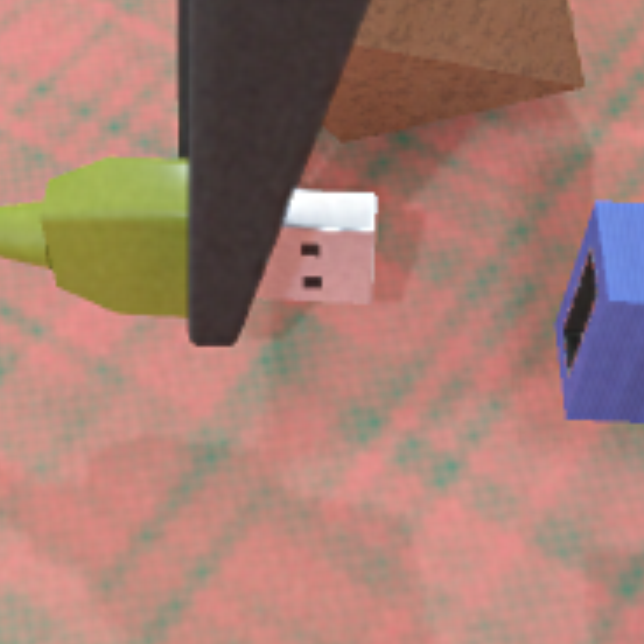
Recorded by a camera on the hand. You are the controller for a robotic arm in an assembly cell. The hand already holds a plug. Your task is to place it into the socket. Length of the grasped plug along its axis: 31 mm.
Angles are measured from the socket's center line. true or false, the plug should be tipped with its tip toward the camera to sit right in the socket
false

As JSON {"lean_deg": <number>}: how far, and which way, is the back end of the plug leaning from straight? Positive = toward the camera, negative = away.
{"lean_deg": -7}

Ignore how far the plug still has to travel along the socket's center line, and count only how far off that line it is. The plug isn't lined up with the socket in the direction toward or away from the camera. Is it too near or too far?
Too far

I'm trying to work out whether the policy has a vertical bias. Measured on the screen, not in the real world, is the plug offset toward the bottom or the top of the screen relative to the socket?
Top

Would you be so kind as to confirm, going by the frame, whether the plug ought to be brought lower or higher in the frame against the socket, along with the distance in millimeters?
Lower, 5 mm
